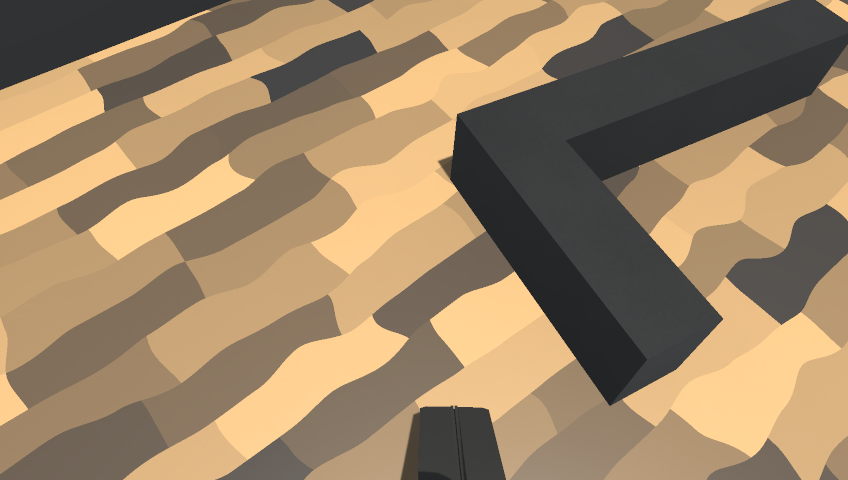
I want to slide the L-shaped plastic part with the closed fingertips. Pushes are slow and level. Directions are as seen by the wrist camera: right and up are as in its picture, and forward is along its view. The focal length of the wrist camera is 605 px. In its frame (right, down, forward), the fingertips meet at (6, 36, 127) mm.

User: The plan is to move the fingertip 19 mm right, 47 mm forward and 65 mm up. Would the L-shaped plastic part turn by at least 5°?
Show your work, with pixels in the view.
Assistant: The push goes from (453, 414) to (512, 141).
In the view, it goes mostly up.
The center of mass is at (639, 145). Projected to the push's height, it's at (631, 163).
The push's line passes left of the center of mass.
Pushing up, left of the center of mass, turns it clockwise.
Answer: Yes.
